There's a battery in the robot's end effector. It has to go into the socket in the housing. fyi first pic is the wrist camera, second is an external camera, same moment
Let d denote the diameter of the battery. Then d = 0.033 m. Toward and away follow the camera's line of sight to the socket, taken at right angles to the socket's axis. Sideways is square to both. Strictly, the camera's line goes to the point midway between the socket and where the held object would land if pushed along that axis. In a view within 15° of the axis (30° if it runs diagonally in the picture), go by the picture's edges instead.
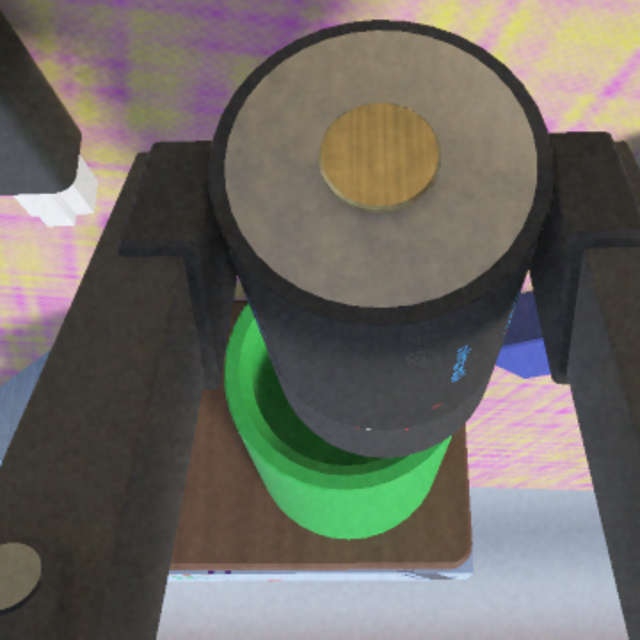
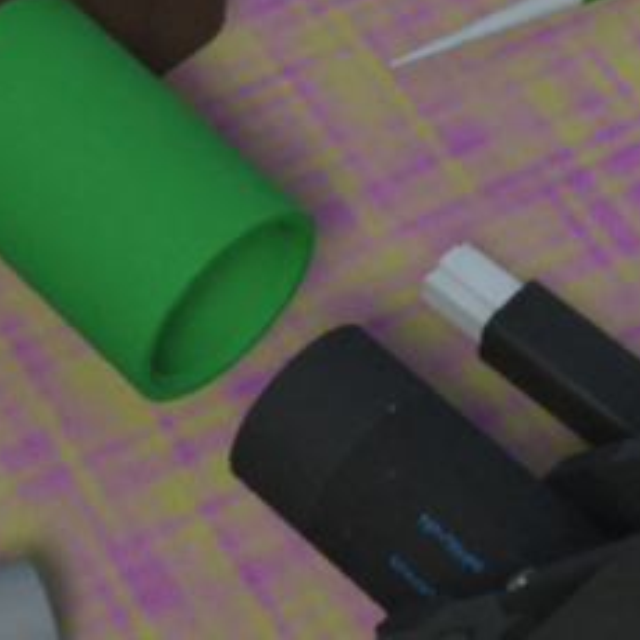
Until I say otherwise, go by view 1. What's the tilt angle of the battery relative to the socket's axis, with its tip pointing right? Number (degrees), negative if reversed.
2
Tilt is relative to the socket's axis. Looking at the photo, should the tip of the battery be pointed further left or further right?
It should be pointed further left.
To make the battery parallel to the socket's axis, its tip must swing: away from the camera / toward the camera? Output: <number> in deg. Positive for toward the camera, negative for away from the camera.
0
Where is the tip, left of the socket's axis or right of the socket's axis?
right
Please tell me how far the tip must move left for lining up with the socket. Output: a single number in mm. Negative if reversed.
6
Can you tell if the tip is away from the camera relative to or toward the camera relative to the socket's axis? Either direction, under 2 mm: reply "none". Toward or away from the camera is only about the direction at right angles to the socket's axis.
toward
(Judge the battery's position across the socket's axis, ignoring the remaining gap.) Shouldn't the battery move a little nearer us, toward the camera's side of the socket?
No
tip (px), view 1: (383,348)
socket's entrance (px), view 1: (346,366)
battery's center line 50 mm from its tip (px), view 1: (381,208)
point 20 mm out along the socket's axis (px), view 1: (344,330)
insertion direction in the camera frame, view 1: [0.01, 0.42, 0.91]
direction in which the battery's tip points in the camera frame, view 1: [0.04, 0.42, 0.91]
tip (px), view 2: (296,400)
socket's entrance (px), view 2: (229,308)
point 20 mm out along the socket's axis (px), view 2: (309,382)
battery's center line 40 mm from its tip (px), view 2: (471,554)
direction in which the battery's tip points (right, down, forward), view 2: [-0.68, -0.57, 0.46]
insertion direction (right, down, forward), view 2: [-0.66, -0.58, 0.48]
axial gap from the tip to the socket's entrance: 23 mm
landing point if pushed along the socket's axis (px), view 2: (205,315)
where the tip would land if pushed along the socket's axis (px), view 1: (380,387)
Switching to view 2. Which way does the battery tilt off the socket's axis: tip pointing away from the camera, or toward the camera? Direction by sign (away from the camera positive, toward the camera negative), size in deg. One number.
-1
